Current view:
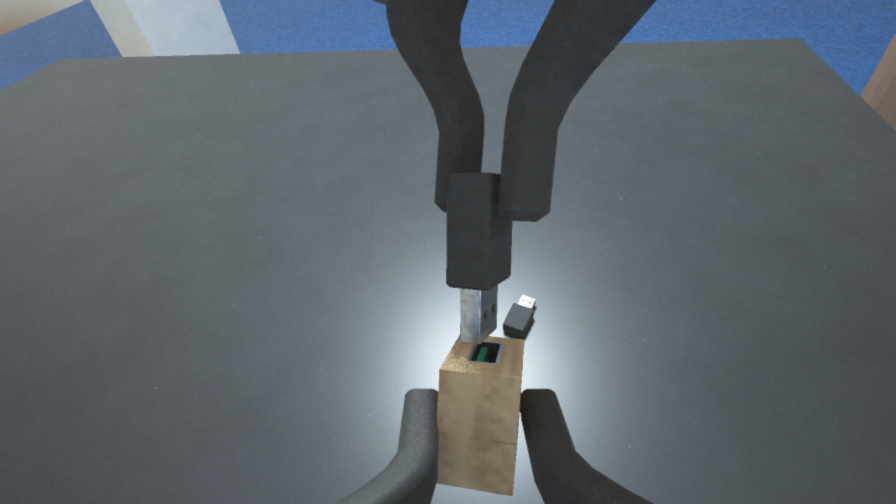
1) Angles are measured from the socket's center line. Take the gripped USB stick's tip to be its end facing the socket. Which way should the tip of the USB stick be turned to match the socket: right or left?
Left
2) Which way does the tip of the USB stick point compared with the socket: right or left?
Right
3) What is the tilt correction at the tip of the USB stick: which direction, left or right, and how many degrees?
Left, 2°
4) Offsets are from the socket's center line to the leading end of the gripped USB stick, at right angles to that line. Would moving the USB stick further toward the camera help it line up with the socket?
Yes
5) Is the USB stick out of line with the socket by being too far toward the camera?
No
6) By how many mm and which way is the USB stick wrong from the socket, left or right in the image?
1.7 mm left
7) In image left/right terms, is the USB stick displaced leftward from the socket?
Yes
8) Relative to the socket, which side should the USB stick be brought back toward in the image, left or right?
Right
